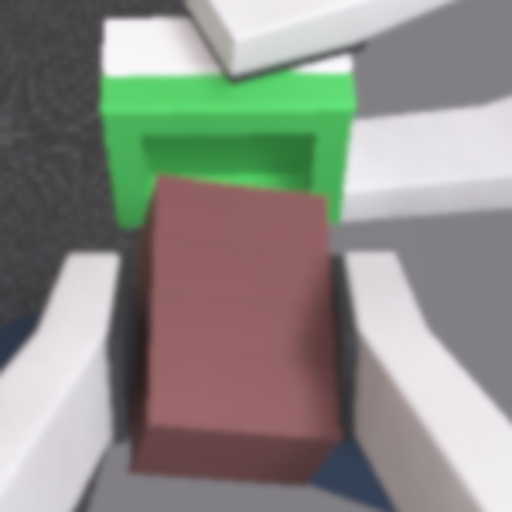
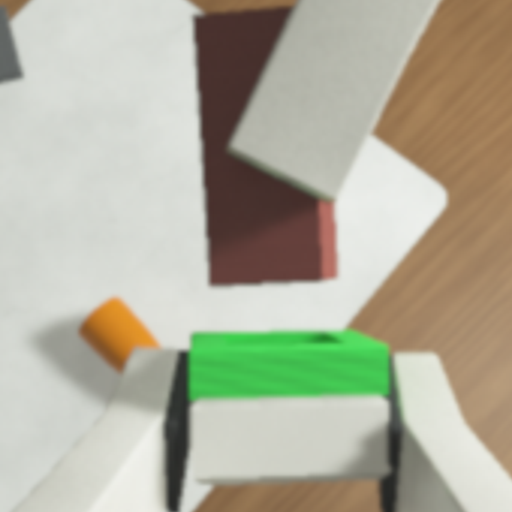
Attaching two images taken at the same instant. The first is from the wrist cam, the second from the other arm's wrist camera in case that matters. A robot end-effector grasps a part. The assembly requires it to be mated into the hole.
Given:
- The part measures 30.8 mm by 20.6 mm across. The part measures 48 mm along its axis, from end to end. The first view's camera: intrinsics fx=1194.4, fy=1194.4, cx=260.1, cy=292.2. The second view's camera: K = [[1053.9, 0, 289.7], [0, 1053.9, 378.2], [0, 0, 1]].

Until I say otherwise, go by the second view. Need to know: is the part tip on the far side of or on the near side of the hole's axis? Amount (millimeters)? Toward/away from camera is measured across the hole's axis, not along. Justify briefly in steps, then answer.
The second view: leading end at [278, 283], hole at [279, 337]
The first view: leading end at [230, 216], hole at [229, 171]
Let g be the gap along the axis, d the offset away from the second view's camera, and s the offset to the right in the second view
s ≈ -0.1 mm
In the second view it looks 10.5 mm out along the axis: 1.0 g + 0.07 d = 10.5
In the first view it looks 0.0 mm across the axis (right is positive): -1.0 d + 0.08 s = 0.0
Solving: g = 10.5 mm, d = 0.0 mm
So: 0.0 mm
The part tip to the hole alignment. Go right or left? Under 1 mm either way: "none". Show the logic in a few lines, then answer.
Leading end at [278, 283], hole at [279, 337]
Gap along the axis ≈ 10.5 mm
Pushed straight in, it lands at [279, 337]
Its miss has a component of 0.4 px left
Scale that way ≈ 5.19 px/mm
Offset = 0.4 / 5.19 = 0.1 mm
So: none
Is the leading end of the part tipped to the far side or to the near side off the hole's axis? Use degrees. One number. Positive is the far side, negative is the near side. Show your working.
If it were straight, the part would be seen about 89° from end-on
It's seen about 89° from end-on
Its back end leans 89 - 89 = 0°
So: 0
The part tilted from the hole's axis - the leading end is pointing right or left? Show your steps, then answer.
Leading end at [278, 283]
30 mm back along its center line: [269, 123]
If it were straight, that would be at [276, 123]
The difference has a component of 6.6 px left
At about 5.3 px/mm, that's 6.6 / 5.3 = 1.2 mm
Its back end leans asin(1.2 / 30) = 2° that way, so its leading end points right
So: right
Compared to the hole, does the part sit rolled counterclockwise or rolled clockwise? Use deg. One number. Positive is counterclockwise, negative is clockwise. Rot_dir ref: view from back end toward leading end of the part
-13
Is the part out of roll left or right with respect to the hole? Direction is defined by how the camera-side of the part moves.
left
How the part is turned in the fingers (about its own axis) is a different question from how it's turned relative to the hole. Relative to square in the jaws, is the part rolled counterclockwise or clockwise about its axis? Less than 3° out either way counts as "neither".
clockwise
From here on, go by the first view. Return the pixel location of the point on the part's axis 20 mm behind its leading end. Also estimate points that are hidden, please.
[230, 311]
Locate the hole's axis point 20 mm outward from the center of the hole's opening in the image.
[230, 258]
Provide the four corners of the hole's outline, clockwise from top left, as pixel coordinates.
[141, 135], [315, 133], [310, 204], [148, 207]
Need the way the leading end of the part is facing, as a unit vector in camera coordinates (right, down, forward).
[-0.02, -0.86, 0.51]
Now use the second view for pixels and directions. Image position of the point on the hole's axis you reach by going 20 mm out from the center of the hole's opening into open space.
[278, 233]
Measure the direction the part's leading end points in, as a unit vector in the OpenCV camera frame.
[0.05, 0.99, 0.11]
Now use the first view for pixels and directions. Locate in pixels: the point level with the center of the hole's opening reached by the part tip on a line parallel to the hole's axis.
[229, 171]
